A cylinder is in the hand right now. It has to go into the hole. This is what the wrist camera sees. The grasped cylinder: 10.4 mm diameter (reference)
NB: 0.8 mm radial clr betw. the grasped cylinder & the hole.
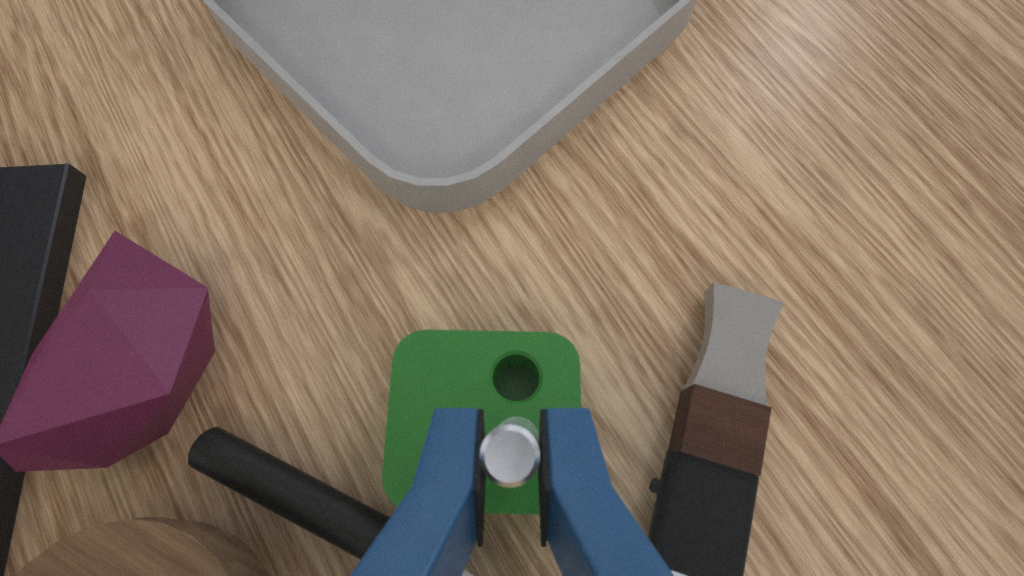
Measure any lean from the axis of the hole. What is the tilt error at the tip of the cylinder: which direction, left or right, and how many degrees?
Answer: Right, 2°
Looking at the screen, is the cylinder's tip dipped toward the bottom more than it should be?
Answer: No
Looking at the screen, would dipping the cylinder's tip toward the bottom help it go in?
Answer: Yes
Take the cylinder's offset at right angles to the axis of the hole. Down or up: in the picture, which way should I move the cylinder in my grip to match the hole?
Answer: up
